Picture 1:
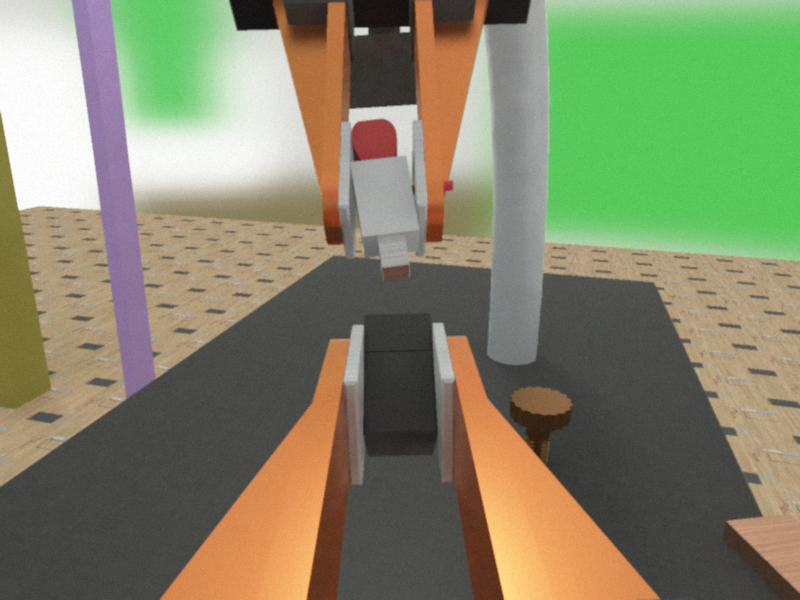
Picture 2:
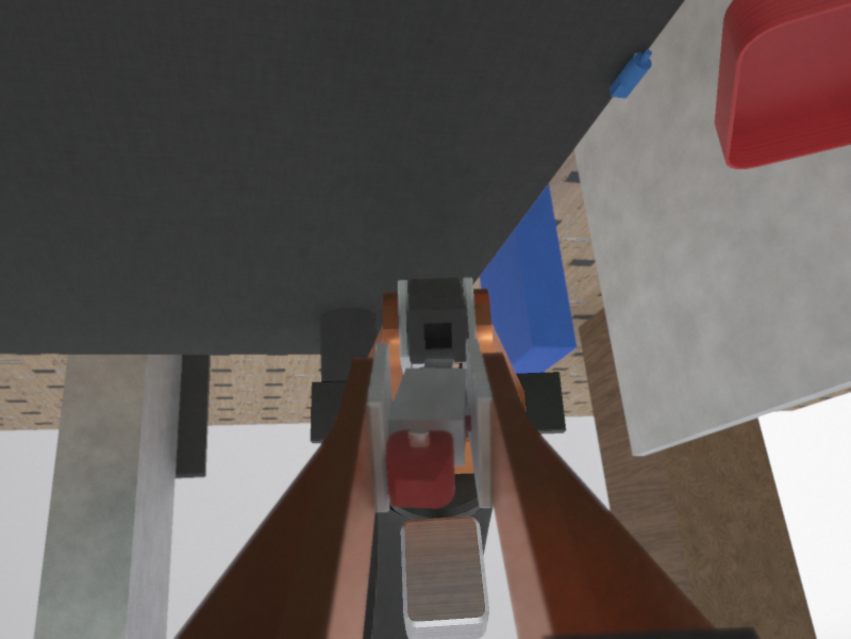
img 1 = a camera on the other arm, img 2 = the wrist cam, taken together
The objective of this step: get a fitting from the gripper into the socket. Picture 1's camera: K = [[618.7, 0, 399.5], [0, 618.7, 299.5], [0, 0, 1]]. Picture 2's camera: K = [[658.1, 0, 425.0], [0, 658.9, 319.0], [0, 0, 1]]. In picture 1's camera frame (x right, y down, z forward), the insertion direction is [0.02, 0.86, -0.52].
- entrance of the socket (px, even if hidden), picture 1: (397, 328)
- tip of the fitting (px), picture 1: (396, 272)
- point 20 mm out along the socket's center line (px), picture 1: (395, 247)
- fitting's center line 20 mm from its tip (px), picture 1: (383, 196)
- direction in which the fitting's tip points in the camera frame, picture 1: [0.15, 0.86, -0.48]
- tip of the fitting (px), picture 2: (440, 370)
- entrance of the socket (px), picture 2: (438, 336)
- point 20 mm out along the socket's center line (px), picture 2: (441, 373)
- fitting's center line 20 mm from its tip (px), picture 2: (430, 420)
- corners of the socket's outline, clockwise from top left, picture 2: (424, 324), (451, 322), (452, 348), (425, 349)
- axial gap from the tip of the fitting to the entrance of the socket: 11 mm
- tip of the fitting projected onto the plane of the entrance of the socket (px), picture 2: (438, 350)
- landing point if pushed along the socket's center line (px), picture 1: (397, 320)
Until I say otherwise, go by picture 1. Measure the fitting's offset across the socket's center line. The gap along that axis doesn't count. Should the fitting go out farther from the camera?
Yes
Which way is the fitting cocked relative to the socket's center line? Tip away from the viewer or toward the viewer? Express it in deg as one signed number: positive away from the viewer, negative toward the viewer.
2
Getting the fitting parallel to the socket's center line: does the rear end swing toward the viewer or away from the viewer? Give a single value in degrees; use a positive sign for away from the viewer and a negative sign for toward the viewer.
2
